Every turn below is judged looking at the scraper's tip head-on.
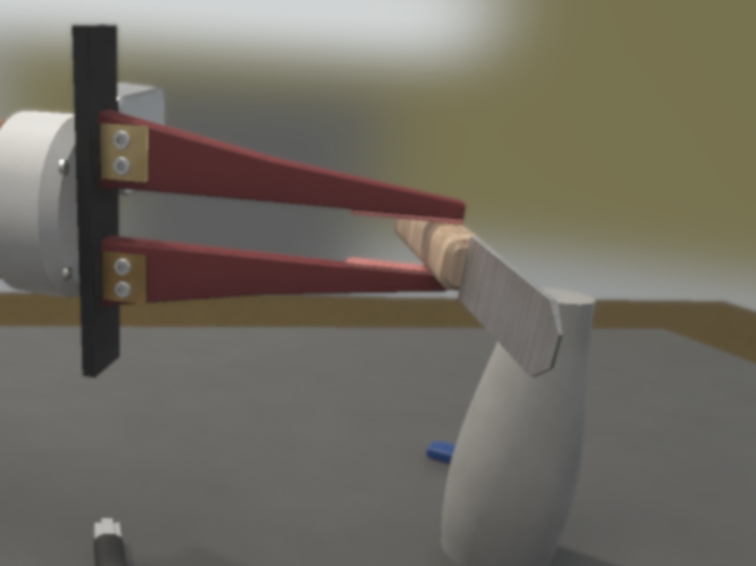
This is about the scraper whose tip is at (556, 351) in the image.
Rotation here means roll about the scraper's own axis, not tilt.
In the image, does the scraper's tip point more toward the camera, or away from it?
Toward
